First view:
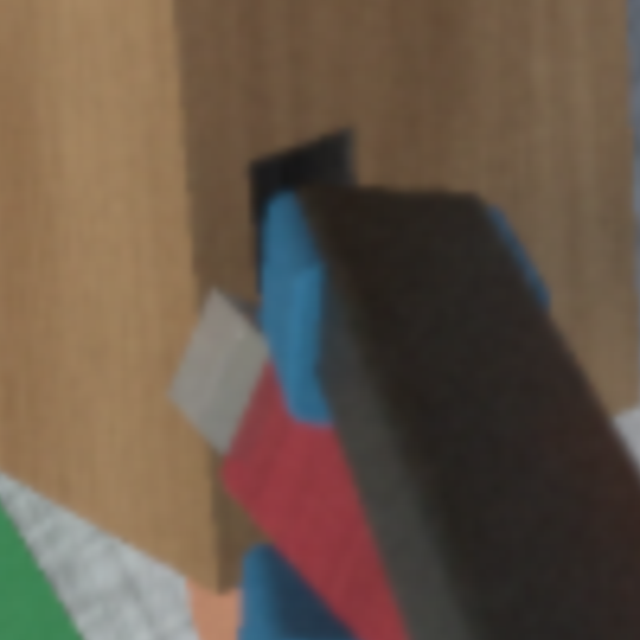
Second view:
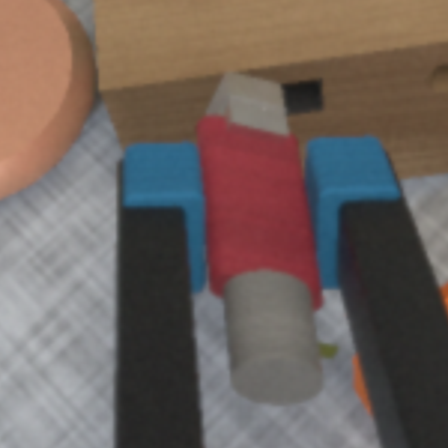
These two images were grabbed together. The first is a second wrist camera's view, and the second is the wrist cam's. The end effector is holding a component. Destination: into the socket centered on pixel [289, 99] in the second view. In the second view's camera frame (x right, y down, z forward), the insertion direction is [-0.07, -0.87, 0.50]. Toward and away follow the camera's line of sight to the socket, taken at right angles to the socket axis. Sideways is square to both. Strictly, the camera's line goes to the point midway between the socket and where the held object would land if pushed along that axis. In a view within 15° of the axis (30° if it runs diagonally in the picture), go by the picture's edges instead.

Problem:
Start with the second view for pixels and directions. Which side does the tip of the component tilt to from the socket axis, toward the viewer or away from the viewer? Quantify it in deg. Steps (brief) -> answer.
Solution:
If it were straight, the component would be seen about 61° from end-on
It's seen about 42° from end-on
Its back end leans 61 - 42 = 19° toward the viewer, so its tip points away from the viewer
Answer: away, 19 degrees

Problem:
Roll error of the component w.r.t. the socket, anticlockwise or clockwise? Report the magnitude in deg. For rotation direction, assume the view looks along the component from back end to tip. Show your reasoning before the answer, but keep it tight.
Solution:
Across its tip, its midline runs from [217, 90] to [267, 103]
Matched to the socket, that would run from [215, 100] to [269, 93]
So it's rolled about 29° clockwise
Answer: clockwise, 29 degrees

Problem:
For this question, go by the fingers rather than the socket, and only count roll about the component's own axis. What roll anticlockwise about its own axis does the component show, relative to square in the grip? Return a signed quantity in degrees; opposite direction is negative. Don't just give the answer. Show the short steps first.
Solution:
Across its tip, its midline runs from [217, 90] to [267, 103]
Square in the fingers, that would run from [215, 97] to [270, 95]
So it's rolled about 21° clockwise
Answer: -21

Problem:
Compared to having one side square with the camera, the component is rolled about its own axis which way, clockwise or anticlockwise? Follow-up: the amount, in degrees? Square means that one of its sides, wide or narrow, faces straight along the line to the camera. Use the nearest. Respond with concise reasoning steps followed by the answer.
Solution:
Across its tip, its midline runs from [217, 90] to [267, 103]
Square to the camera, that would run from [215, 100] to [269, 93]
So it's rolled about 27° clockwise
Answer: clockwise, 27 degrees

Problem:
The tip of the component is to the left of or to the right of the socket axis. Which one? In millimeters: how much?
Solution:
left, 6.8 mm

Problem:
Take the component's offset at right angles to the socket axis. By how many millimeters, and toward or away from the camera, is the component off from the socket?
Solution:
11.1 mm toward the camera.

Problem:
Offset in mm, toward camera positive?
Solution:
11.1 mm

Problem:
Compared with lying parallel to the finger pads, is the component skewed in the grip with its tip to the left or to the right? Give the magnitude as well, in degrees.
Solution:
0 degrees

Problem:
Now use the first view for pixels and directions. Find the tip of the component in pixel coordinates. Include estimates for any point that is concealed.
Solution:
[238, 356]

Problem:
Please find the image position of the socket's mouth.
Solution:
[305, 209]

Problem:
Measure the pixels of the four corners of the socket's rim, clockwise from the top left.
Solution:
[252, 166], [349, 132], [356, 251], [261, 287]

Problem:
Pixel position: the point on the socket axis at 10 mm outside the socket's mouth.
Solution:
[401, 245]

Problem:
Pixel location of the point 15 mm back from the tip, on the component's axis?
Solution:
[325, 443]

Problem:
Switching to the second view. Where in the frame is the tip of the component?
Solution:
[242, 96]

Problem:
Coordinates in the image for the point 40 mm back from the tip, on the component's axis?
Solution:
[269, 315]

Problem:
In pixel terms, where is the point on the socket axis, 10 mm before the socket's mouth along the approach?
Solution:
[297, 157]

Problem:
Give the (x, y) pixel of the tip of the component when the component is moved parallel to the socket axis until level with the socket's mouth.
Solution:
[239, 70]

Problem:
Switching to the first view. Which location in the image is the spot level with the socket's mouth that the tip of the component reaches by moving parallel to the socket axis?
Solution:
[196, 337]
